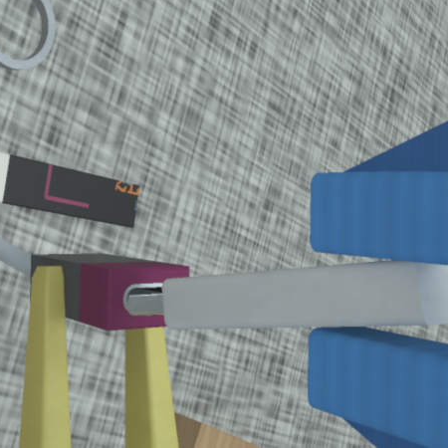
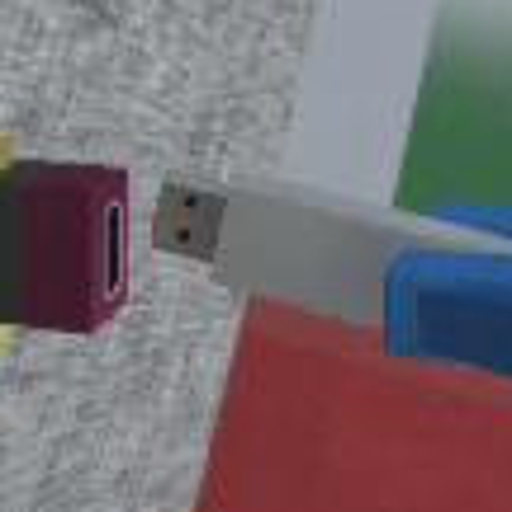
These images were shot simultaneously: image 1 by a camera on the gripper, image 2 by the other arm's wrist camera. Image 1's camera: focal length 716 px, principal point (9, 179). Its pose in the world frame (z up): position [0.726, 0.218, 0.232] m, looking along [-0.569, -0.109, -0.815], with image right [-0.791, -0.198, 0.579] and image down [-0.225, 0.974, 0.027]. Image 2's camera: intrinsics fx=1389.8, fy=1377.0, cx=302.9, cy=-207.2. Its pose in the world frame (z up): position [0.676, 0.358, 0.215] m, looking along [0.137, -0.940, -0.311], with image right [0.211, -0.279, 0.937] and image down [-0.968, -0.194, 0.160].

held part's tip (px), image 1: (145, 305)
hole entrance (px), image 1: (151, 297)
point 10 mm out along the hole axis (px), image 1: (198, 308)
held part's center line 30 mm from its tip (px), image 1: (367, 294)
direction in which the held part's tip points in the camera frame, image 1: [-0.63, 0.17, 0.76]
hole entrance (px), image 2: (112, 249)
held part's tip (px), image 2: (158, 207)
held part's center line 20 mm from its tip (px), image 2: (349, 257)
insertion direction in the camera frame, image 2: [-0.96, 0.00, 0.28]
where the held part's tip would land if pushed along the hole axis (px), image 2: (111, 203)
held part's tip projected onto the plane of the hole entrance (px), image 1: (123, 300)
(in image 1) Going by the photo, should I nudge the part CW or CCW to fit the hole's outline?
Nudge it 2.3° CCW.
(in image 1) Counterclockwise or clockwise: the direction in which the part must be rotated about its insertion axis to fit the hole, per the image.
counterclockwise
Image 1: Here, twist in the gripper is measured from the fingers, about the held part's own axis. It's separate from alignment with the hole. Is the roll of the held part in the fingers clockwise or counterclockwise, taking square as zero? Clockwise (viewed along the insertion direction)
clockwise
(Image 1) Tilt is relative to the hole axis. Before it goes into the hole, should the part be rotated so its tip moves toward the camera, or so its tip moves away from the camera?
It should be rotated so its tip moves away from the camera.
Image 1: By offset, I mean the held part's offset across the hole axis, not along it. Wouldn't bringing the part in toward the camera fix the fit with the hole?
No
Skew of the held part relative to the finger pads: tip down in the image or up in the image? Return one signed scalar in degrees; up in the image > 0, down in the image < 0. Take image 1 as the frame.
-9.8
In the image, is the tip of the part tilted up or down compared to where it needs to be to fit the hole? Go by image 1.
down
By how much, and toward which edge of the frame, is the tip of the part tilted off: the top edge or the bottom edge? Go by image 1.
12.4° toward the bottom edge
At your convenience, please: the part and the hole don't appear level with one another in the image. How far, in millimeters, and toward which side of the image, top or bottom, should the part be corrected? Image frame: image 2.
Toward the bottom, 4.5 mm
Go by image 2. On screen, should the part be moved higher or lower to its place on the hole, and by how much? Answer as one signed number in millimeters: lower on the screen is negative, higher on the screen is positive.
-4.5 mm
